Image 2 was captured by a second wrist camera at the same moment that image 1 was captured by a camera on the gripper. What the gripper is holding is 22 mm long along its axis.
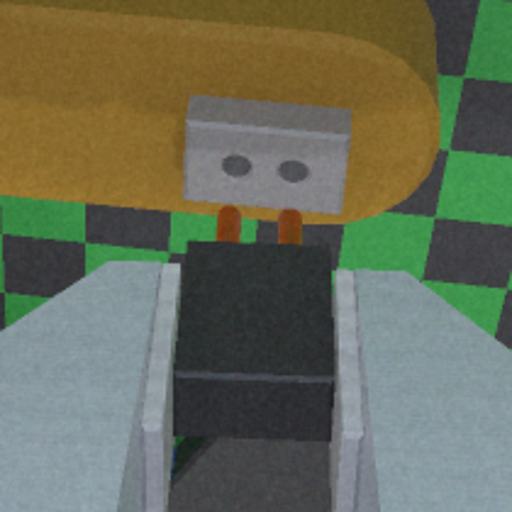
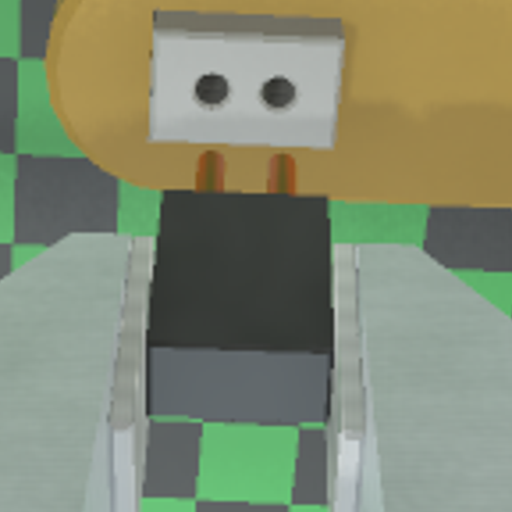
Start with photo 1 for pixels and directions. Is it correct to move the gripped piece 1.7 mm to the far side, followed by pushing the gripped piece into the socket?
No. Tilt the gripped piece's tail end 2° left and 6° to the far side, pivoting on its leading end. Turn it 2° clockwise, as seen from its tail end. Then make that move, and slide it straight in.
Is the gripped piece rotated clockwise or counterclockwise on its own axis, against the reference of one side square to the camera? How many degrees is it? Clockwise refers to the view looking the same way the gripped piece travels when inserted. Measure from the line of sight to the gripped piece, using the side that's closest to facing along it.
0°
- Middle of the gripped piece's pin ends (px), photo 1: (259, 216)
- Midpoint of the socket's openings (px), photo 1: (264, 171)
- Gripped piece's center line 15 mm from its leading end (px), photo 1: (255, 337)
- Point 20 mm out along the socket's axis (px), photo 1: (246, 340)
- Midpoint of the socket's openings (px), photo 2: (245, 92)
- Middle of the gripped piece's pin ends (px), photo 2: (246, 163)
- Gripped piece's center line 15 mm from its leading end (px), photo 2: (241, 302)
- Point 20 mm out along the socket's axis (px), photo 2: (254, 234)
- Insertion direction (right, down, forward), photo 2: [-0.02, -0.39, 0.92]
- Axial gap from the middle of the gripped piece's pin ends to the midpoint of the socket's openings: 7.8 mm
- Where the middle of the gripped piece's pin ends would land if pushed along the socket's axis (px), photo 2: (243, 112)
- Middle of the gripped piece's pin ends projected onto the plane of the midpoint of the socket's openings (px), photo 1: (266, 156)
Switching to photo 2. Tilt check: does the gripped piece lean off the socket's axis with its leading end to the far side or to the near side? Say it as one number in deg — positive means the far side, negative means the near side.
-6
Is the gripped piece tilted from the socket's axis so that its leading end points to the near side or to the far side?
Near side
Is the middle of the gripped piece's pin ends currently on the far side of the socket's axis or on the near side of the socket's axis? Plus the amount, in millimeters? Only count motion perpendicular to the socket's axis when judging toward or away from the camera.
1.7 mm to the far side
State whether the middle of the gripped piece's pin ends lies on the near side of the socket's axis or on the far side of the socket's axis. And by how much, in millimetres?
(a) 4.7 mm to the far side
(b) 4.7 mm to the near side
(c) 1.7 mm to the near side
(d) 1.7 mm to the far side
d
